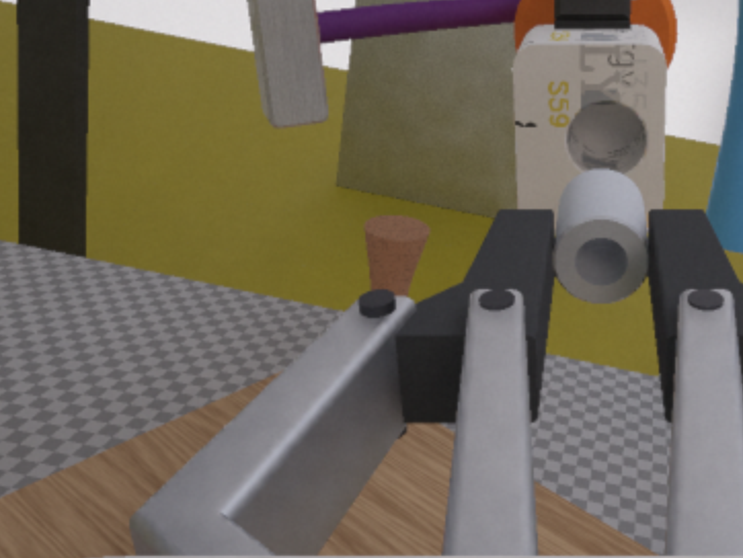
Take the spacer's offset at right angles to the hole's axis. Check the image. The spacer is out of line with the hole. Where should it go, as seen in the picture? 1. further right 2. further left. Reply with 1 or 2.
1
